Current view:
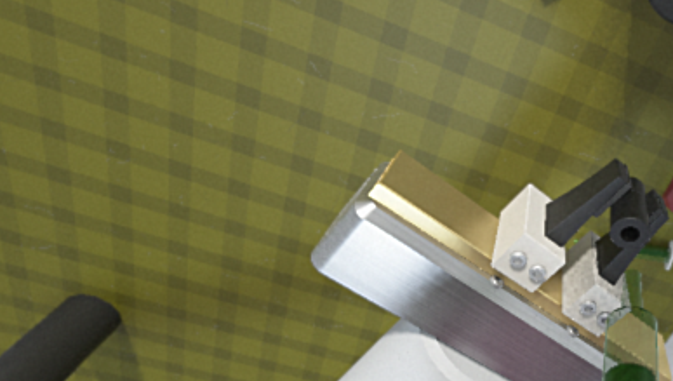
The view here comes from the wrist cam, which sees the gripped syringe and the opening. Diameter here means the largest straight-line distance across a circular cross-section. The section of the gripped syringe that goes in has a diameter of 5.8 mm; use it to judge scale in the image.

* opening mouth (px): [630, 234]
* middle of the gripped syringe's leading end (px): [632, 275]
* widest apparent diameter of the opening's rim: 20 px
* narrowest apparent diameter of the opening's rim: 16 px
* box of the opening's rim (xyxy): [619, 226, 640, 242]
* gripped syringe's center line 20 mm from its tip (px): [631, 332]
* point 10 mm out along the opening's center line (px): [631, 255]
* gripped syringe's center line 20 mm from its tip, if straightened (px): [635, 332]
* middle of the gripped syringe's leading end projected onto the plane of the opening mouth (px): [629, 231]
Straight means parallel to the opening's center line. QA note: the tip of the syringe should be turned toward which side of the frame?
Left
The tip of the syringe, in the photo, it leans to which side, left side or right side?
right
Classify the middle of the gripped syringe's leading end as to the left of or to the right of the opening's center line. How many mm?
0.1 mm left
